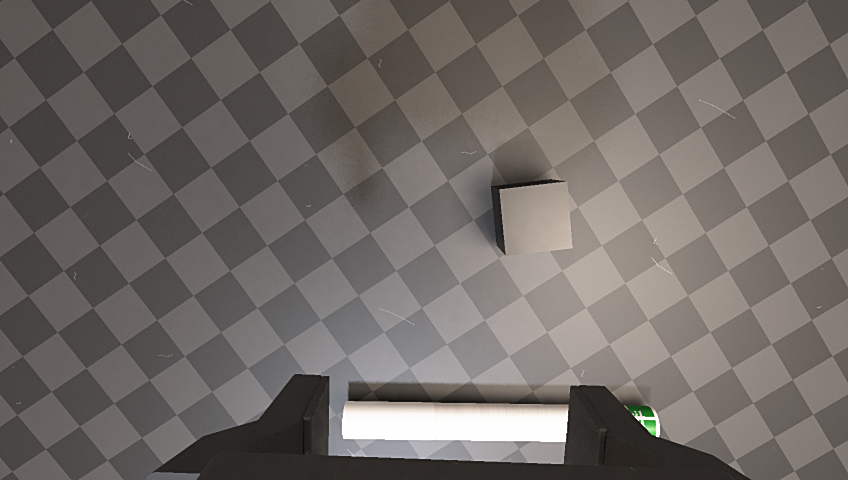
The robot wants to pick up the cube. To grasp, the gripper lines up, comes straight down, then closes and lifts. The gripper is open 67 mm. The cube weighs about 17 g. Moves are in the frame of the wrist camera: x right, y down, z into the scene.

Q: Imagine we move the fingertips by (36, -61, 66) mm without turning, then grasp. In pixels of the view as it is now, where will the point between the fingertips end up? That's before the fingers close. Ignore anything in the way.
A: (528, 215)

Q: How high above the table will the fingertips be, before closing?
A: 19 mm

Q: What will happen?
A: It's held firmly, and lifts cleanly.

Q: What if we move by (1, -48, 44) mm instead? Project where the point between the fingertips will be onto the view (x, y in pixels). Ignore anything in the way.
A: (445, 249)
